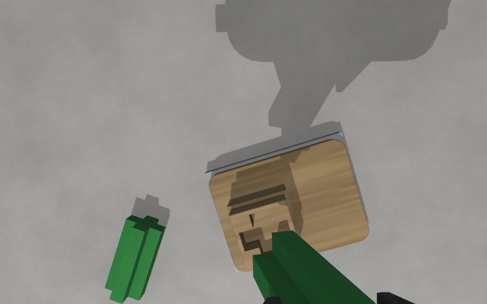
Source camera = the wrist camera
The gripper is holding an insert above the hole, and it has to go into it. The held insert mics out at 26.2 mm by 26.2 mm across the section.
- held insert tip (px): (283, 261)
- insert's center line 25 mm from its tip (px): (308, 294)
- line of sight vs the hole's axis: 21°
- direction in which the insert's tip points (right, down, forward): [-0.20, -0.06, 0.98]
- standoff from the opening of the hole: 40 mm
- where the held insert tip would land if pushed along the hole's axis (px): (278, 228)
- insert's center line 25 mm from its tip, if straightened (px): (288, 296)
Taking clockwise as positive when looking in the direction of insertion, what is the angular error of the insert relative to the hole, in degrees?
15°
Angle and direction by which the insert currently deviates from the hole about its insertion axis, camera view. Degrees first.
15° clockwise
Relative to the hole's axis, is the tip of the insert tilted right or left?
left
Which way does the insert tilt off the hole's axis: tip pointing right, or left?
left
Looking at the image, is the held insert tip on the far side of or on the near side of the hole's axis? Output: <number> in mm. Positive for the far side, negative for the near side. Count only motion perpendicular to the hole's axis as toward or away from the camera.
-3
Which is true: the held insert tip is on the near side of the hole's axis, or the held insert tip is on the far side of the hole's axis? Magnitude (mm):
near side, 3 mm
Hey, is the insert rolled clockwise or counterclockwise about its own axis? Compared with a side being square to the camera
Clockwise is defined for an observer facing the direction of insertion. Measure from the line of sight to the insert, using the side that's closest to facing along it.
clockwise
